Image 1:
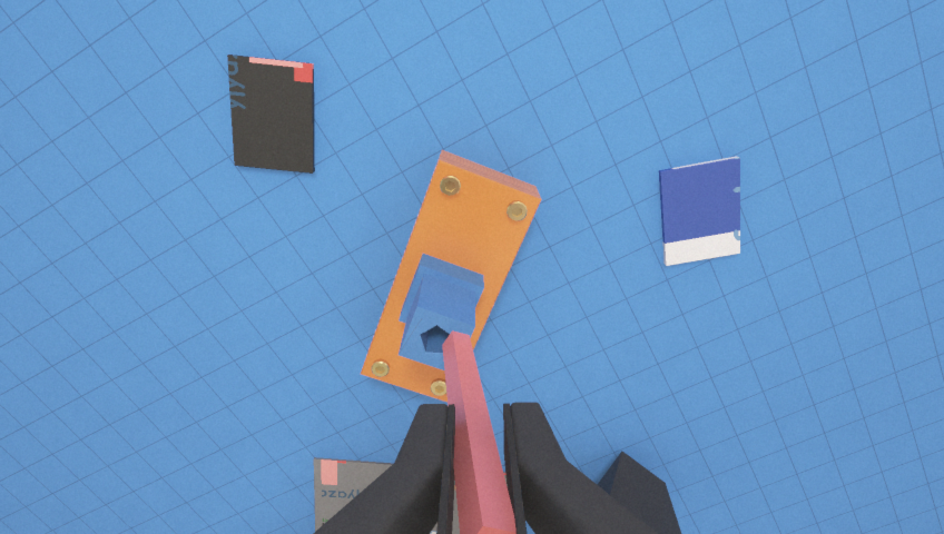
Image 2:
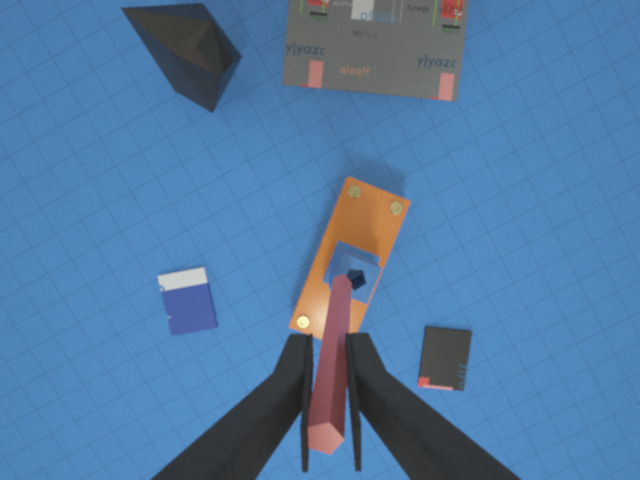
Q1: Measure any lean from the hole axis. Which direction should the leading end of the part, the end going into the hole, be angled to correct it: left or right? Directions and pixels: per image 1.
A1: right

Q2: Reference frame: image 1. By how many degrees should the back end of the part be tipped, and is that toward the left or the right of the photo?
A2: 4°, toward the left.

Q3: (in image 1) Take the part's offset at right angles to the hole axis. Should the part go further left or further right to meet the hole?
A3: left

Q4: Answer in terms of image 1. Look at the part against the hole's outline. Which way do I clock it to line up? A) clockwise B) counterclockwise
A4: A

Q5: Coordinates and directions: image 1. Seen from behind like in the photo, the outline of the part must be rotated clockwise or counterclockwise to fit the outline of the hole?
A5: clockwise

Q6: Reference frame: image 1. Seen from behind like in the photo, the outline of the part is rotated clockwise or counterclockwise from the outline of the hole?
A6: counterclockwise

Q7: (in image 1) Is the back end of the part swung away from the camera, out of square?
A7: No

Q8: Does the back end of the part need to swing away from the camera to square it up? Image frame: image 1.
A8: Yes

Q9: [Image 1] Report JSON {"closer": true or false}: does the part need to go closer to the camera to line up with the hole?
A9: {"closer": false}
